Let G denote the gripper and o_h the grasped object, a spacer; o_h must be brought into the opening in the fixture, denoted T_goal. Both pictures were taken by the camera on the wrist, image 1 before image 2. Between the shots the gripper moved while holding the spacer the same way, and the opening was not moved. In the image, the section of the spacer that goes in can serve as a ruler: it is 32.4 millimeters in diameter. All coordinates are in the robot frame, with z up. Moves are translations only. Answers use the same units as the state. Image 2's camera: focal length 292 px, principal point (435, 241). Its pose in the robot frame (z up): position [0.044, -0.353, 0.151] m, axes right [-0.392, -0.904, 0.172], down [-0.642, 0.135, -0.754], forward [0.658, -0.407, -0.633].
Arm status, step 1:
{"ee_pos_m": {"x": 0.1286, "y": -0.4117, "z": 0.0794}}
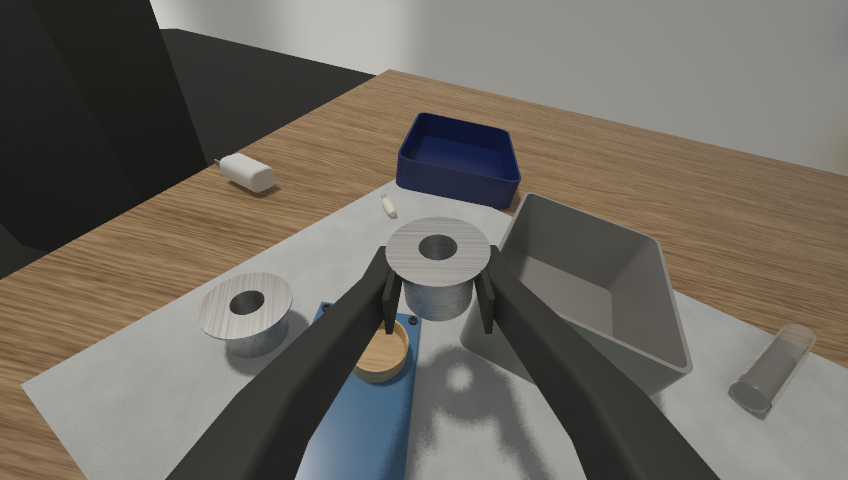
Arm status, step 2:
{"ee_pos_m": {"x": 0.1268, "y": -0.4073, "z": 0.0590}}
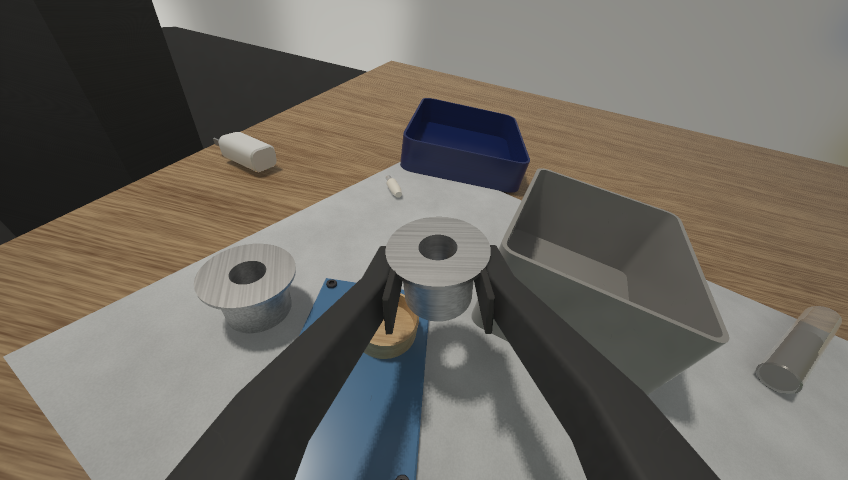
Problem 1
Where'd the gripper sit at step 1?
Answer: {"x": 0.1286, "y": -0.4117, "z": 0.0794}
